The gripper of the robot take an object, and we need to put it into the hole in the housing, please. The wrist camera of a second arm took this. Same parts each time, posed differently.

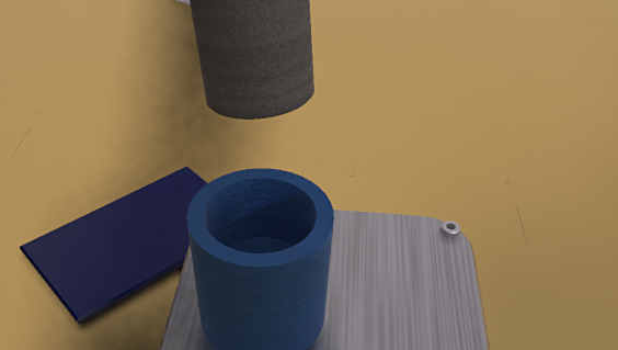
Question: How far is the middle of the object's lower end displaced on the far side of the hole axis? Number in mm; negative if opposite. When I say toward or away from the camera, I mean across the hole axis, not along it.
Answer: 2.0

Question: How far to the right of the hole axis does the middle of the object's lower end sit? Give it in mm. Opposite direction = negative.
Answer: 0.4

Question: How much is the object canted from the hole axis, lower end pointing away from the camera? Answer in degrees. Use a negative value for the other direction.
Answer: -8.6

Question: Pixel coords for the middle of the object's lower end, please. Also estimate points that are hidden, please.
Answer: x=260, y=97

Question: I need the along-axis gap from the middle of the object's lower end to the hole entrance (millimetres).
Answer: 23.1 mm

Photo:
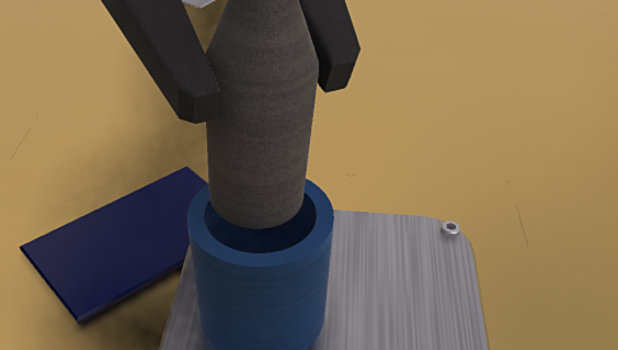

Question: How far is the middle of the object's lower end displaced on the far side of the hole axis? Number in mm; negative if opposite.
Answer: 2.6

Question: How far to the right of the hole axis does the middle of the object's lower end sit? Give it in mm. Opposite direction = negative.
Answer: -0.7

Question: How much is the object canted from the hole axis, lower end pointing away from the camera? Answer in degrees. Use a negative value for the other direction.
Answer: 4.9

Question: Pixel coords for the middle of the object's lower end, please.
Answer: x=256, y=195

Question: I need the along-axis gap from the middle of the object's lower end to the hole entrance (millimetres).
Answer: 2.0 mm

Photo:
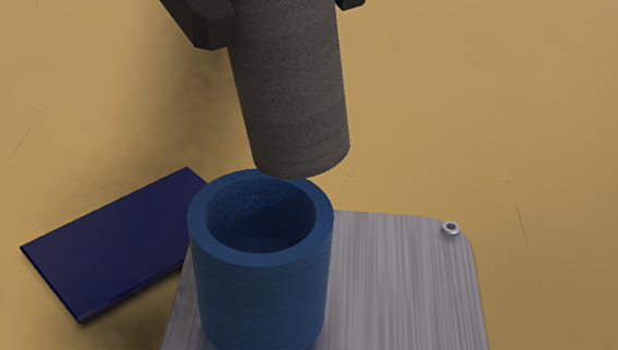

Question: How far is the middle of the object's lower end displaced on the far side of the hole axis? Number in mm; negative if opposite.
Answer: 4.6

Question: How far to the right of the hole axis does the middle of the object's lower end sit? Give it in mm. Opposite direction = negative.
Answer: 7.3

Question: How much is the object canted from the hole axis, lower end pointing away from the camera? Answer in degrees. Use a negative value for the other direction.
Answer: -3.5

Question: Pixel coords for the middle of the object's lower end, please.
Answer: x=301, y=152

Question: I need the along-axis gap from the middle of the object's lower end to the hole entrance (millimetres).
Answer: 10.5 mm

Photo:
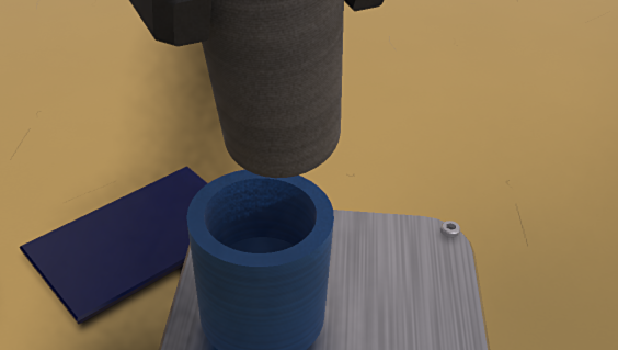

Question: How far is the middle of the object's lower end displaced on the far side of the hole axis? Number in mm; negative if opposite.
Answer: -7.9

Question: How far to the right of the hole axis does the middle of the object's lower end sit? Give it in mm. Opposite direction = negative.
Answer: 3.6

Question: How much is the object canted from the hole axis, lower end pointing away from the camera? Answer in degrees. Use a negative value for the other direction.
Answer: 15.1

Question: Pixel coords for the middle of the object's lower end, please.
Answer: x=281, y=132

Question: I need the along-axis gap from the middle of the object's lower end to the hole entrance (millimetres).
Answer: 23.1 mm

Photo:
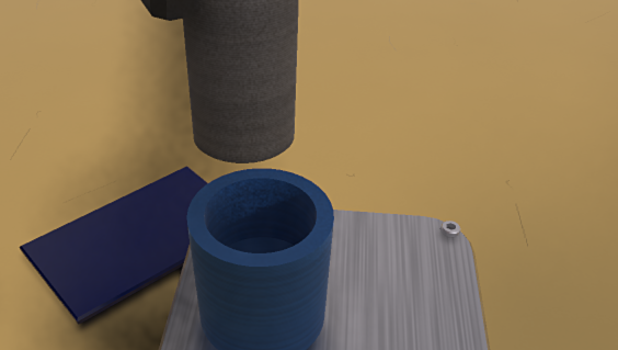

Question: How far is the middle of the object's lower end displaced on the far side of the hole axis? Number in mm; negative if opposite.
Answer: 3.8

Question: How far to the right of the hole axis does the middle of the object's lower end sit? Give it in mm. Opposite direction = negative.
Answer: -2.5

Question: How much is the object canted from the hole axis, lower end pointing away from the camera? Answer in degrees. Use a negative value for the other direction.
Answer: -4.3

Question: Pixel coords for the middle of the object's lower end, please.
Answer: x=244, y=137

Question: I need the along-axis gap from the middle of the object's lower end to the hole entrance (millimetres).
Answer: 14.2 mm

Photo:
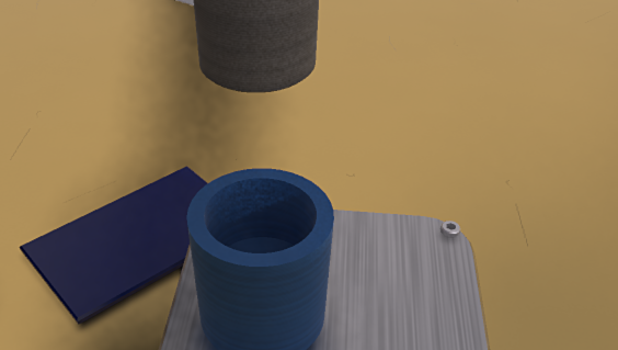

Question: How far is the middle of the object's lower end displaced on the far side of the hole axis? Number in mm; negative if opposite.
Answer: 0.0

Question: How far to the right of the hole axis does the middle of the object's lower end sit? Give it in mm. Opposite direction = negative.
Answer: 0.0

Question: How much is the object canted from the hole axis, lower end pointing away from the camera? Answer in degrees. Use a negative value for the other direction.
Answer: 0.0

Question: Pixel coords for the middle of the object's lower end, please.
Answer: x=257, y=63

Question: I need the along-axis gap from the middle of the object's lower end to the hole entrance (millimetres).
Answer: 29.9 mm

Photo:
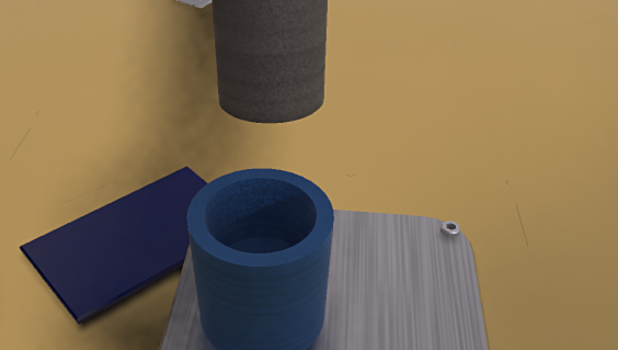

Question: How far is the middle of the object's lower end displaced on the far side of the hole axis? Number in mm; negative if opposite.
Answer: 4.6

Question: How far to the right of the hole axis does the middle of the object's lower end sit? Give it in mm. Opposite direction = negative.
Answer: 2.1

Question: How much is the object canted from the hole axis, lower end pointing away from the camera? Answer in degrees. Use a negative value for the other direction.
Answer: -8.8

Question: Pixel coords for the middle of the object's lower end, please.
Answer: x=271, y=102

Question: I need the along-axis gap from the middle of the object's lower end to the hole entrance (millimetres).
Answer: 20.5 mm

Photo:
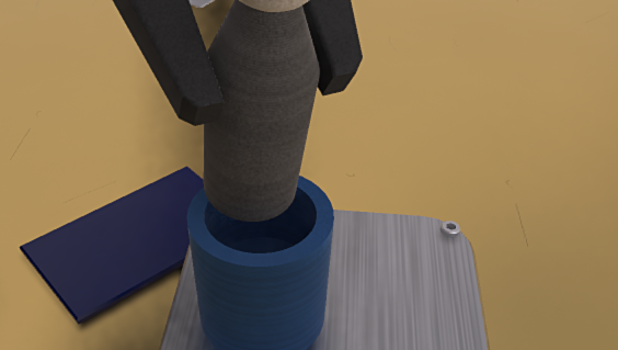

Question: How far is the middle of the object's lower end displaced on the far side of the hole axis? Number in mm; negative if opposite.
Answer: 5.2

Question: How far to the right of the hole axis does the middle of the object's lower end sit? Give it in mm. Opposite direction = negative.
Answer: -1.8

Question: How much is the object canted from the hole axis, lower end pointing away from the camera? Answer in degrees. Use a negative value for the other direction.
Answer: 11.4

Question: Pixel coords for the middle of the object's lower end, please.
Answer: x=249, y=185

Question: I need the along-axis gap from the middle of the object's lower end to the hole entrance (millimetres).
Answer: 2.3 mm
